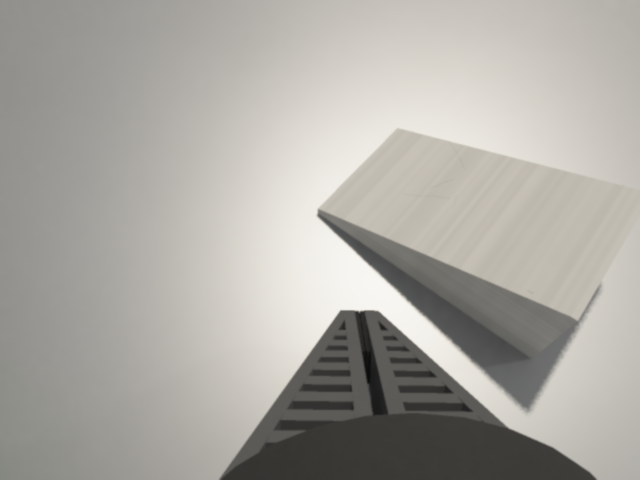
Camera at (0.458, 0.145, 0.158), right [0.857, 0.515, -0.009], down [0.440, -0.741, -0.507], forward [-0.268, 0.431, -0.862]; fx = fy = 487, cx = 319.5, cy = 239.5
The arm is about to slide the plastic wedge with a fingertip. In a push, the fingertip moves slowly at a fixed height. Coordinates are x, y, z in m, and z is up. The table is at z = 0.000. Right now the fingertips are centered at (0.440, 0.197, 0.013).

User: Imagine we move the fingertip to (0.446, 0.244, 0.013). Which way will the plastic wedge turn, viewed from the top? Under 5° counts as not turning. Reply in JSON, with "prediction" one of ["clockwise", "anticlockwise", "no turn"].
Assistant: {"prediction": "clockwise"}
